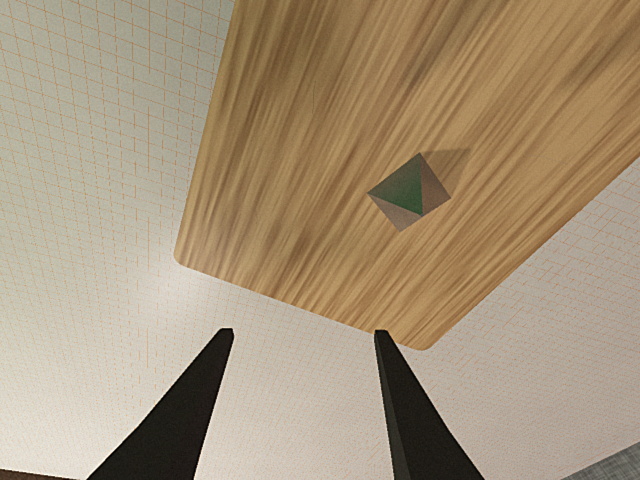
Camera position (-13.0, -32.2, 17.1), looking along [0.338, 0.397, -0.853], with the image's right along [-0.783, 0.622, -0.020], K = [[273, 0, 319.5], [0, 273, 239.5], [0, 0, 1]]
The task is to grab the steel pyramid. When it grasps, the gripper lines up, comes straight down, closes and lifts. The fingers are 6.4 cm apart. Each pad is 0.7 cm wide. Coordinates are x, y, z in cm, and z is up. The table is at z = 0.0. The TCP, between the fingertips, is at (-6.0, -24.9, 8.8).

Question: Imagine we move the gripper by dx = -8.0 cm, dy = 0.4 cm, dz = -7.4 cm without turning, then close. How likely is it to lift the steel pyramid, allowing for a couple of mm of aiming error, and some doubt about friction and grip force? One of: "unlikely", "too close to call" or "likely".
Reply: unlikely

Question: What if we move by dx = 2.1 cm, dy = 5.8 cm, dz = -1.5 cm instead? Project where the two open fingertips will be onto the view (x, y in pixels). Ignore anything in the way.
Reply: (287, 376) and (391, 378)

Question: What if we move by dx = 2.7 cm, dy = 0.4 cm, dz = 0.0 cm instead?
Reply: (202, 357) and (332, 359)
